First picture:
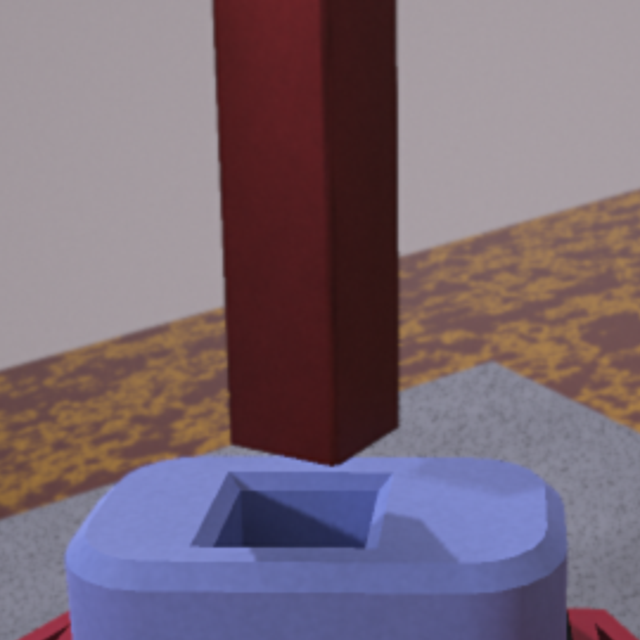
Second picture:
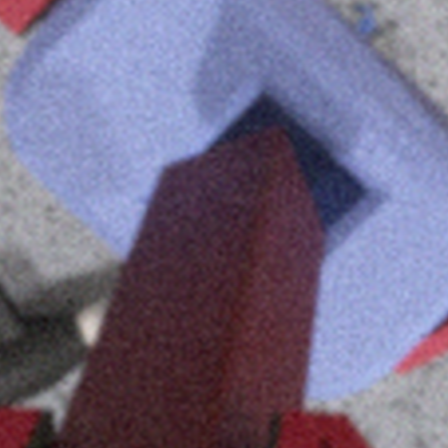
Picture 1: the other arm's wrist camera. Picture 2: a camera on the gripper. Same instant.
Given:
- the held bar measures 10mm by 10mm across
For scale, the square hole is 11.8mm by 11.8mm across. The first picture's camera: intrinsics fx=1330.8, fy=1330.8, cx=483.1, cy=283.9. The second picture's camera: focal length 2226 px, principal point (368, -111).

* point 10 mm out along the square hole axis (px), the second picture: (257, 235)
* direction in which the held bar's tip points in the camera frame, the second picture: [0.02, -0.16, 0.99]
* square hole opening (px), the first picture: (297, 507)
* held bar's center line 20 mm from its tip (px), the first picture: (310, 184)

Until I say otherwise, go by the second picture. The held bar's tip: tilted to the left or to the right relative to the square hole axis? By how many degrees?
1° right

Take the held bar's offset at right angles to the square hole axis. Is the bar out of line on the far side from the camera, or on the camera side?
On the camera side, 1 mm.
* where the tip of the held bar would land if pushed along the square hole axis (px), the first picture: (319, 507)

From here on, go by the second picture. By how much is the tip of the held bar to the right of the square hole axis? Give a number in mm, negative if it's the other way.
-1

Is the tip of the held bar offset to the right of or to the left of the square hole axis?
left
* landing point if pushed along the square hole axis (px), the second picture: (248, 181)
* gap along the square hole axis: 6 mm
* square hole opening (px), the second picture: (264, 195)

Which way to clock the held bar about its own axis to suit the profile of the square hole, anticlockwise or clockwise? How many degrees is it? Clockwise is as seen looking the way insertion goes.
25° anticlockwise
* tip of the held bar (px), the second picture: (243, 205)
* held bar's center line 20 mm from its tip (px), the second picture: (220, 295)
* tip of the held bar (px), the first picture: (316, 434)
